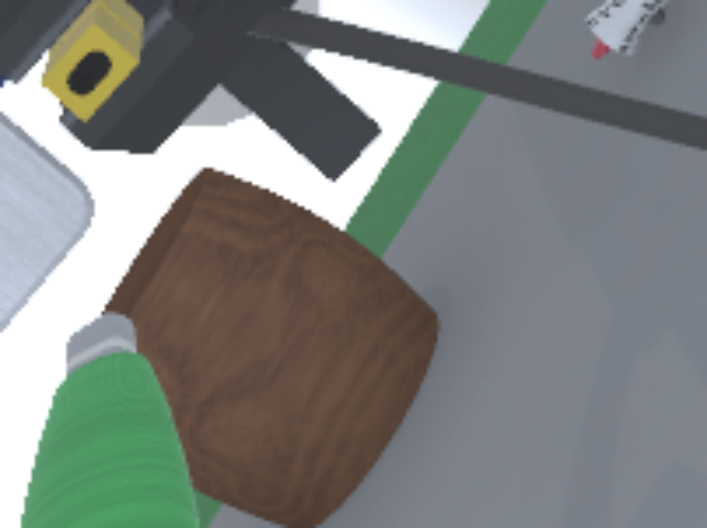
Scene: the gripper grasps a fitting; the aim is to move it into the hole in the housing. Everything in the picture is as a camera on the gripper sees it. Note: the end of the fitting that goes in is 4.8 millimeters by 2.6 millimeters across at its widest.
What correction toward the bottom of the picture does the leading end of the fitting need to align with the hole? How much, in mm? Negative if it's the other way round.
-3

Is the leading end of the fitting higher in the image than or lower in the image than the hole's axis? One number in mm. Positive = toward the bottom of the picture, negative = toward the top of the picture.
3

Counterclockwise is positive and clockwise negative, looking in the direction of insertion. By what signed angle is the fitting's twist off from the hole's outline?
-19°

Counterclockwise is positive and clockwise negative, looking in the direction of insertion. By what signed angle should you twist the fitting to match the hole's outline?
+19°

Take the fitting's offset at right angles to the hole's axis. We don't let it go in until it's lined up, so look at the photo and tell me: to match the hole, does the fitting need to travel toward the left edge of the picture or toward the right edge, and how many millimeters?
Toward the left edge, 4 mm

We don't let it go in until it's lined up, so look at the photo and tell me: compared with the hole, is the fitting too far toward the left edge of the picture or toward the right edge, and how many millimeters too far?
Toward the right edge, 4 mm

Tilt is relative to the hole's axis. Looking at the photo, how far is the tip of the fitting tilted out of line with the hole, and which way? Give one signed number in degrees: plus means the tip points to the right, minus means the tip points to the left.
-3°
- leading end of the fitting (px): [100, 328]
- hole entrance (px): [89, 73]
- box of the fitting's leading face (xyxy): [79, 313, 120, 344]
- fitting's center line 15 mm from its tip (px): [101, 426]
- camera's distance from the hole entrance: 18.3 cm
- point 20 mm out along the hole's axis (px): [78, 123]
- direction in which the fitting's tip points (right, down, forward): [0.02, -0.31, 0.95]

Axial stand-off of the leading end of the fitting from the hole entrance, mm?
Can't tell exactly from nearly end-on: about 61 to 80 mm. A look from the side would settle it.
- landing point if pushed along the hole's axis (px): [126, 100]
